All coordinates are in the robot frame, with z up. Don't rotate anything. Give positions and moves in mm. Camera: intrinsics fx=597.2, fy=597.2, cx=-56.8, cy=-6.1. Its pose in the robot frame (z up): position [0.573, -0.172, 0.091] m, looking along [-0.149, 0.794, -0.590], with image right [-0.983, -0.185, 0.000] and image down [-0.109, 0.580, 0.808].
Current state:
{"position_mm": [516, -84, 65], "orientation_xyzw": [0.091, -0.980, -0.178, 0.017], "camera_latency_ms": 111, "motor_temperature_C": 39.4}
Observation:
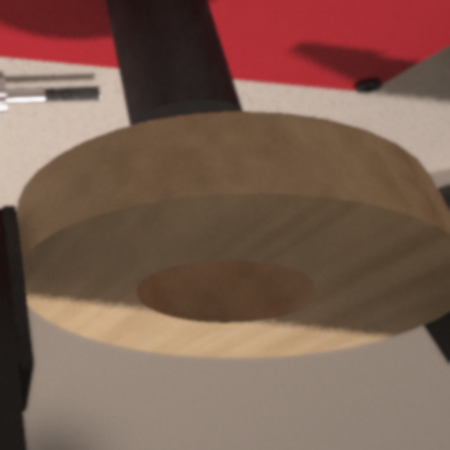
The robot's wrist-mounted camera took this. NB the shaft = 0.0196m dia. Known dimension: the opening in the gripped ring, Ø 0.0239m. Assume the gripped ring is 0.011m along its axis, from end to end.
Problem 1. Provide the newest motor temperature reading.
39.4 C
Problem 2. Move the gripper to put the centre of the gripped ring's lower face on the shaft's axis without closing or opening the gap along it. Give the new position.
[512, -79, 65]
